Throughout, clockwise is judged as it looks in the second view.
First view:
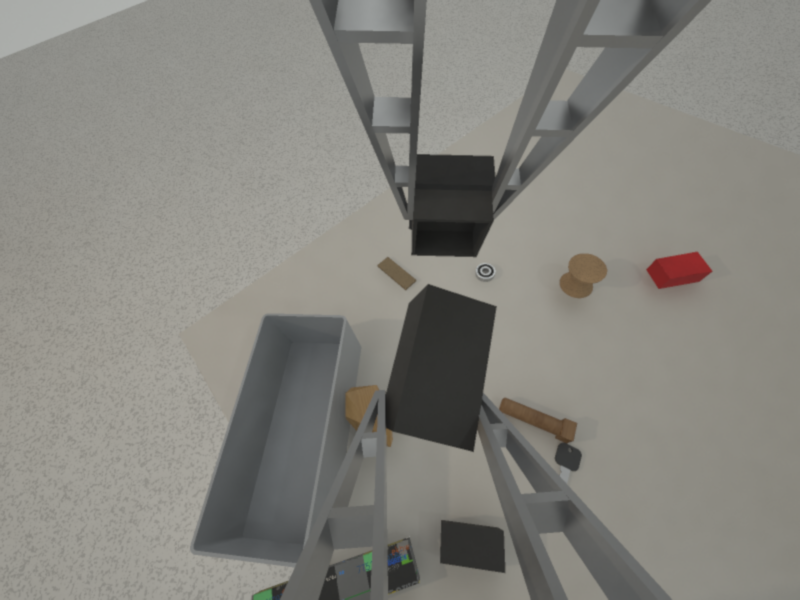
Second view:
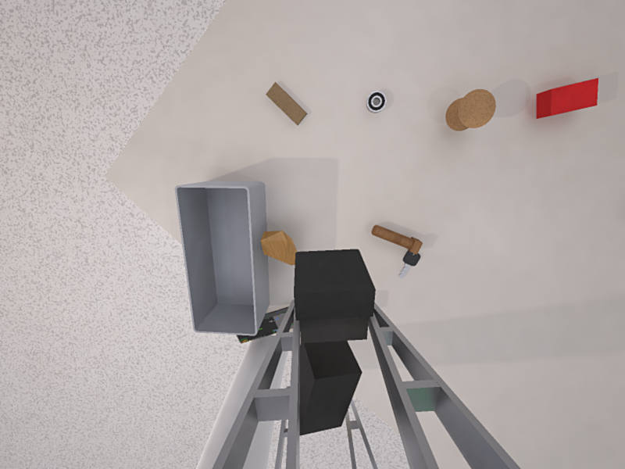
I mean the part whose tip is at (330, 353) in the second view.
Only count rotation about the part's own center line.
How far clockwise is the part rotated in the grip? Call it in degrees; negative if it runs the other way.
-14
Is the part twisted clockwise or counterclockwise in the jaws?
counterclockwise
